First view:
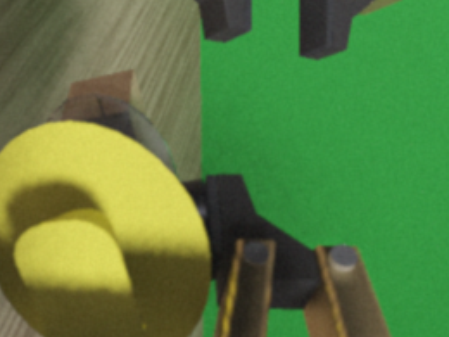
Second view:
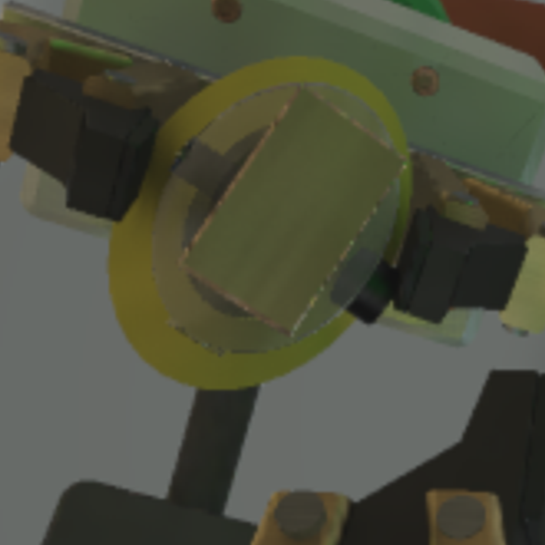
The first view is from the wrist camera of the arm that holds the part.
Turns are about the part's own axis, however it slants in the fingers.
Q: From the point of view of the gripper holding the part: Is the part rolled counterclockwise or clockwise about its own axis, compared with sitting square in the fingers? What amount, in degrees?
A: counterclockwise, 16°
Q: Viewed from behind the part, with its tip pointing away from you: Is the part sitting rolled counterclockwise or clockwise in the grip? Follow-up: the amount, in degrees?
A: counterclockwise, 16°
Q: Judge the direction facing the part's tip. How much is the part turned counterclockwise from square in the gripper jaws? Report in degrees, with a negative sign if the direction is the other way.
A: -16
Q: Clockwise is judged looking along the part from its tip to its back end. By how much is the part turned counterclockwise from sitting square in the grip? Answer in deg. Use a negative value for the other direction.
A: -16
